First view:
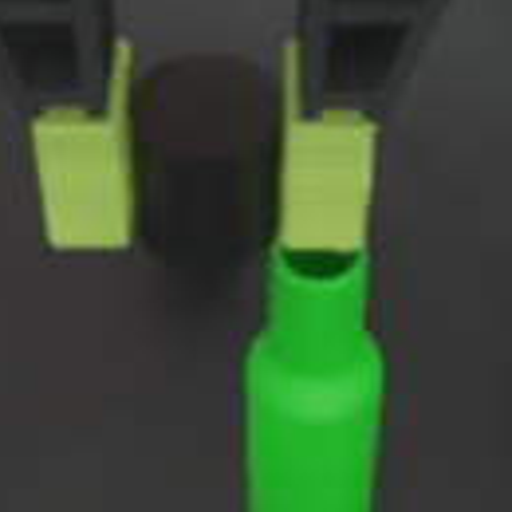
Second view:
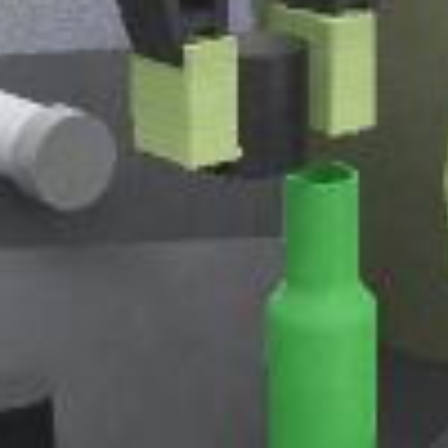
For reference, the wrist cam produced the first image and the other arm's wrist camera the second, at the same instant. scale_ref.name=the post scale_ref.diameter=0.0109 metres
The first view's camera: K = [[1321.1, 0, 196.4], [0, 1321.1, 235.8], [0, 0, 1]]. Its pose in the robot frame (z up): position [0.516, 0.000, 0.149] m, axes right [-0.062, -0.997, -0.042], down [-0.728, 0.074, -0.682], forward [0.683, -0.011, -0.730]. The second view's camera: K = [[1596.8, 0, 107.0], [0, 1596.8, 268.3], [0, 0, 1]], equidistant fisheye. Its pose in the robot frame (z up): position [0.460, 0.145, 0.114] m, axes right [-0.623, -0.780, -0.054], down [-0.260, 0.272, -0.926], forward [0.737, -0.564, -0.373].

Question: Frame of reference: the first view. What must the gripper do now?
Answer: Move the gripped object 12 mm right. Then guide it straight on.
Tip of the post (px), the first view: (318, 250)
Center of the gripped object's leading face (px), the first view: (208, 221)
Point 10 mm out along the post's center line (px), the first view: (320, 187)
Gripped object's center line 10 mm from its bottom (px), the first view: (206, 156)
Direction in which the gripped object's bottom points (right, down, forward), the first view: [0.02, 0.68, 0.73]
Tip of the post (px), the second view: (321, 173)
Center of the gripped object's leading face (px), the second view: (253, 161)
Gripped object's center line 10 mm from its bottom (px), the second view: (253, 93)
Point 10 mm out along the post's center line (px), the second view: (320, 108)
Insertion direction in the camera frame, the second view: [0.05, 0.93, 0.37]
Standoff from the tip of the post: 4 mm
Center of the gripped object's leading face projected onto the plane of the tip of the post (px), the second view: (254, 191)
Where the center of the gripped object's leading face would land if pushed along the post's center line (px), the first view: (209, 248)
